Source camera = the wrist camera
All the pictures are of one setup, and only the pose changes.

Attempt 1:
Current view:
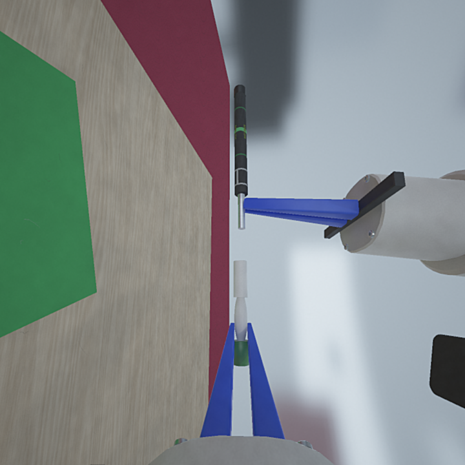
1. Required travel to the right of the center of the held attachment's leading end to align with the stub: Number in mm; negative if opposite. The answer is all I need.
1.4

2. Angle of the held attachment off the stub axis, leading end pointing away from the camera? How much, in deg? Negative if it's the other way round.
0

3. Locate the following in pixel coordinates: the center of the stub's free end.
(241, 228)

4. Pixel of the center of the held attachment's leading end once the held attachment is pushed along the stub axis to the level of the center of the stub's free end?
(239, 229)

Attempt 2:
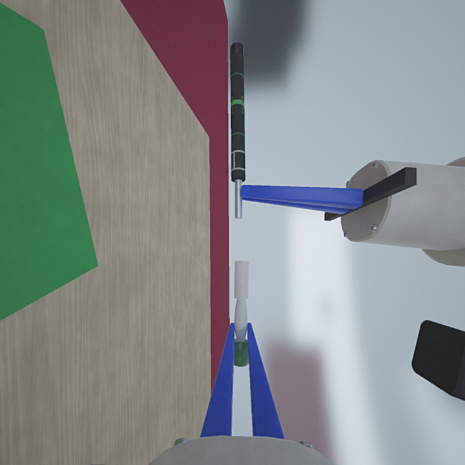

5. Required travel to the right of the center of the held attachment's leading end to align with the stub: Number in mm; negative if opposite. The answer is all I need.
-1.8

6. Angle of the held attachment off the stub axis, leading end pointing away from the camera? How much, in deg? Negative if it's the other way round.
3

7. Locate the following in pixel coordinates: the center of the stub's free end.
(238, 218)

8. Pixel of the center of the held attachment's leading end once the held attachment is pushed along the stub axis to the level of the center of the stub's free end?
(241, 218)

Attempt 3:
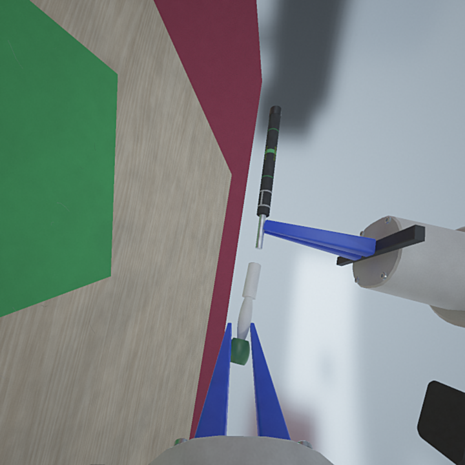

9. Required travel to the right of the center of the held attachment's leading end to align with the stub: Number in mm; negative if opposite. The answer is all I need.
1.4

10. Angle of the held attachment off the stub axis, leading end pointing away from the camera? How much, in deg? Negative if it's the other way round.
12

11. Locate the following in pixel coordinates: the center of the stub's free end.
(258, 248)

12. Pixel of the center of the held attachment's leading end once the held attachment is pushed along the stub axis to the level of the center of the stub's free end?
(257, 247)

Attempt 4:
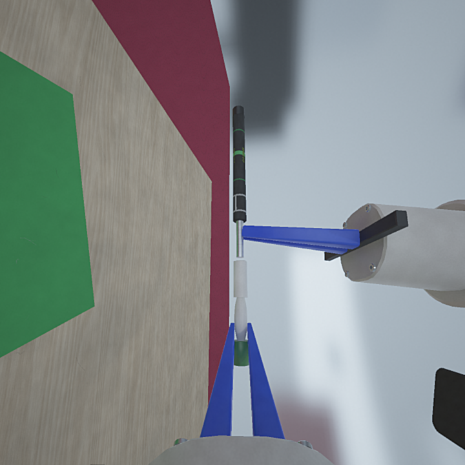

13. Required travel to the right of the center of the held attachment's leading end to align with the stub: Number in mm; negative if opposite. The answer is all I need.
0.0

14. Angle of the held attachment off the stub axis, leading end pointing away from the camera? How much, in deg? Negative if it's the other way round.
0

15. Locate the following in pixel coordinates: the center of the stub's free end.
(240, 257)

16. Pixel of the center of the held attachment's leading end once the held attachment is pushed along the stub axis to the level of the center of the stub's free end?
(240, 257)

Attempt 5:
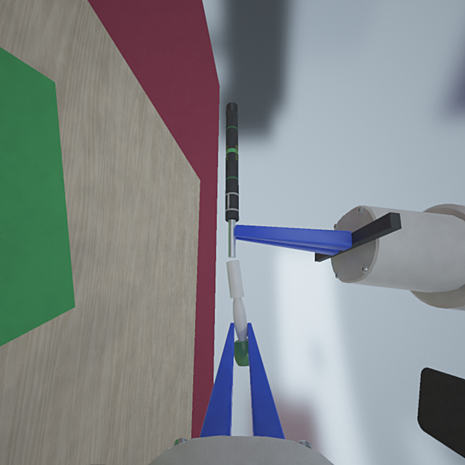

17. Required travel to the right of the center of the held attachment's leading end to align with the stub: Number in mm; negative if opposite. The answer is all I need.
-0.5

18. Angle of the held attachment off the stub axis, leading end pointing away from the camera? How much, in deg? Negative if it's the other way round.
-1

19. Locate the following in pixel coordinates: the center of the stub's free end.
(232, 257)

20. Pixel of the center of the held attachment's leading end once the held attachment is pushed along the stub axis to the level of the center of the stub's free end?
(232, 258)

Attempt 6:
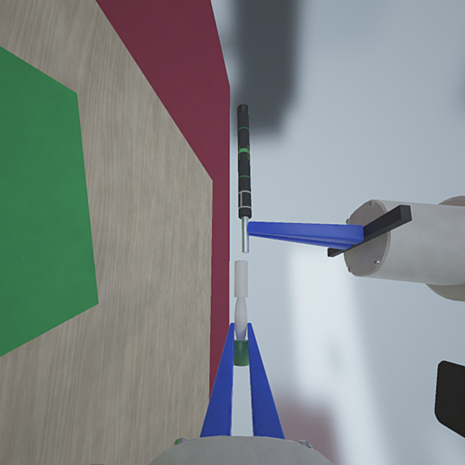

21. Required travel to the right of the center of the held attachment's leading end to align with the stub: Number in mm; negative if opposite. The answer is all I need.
3.3

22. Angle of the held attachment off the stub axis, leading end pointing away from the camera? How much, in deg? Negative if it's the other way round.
2

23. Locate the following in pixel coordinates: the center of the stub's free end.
(245, 252)

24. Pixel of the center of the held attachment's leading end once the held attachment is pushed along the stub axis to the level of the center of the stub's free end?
(241, 252)

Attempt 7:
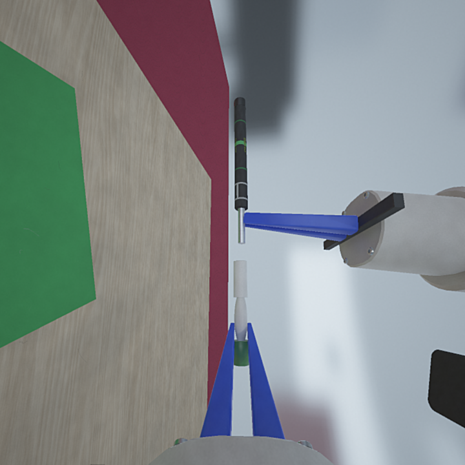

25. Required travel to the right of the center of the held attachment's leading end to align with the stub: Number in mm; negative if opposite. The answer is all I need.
1.4

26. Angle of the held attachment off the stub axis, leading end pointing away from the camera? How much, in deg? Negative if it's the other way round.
0

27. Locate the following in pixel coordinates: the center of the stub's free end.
(241, 243)

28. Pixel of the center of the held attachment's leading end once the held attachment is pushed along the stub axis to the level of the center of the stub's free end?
(239, 243)
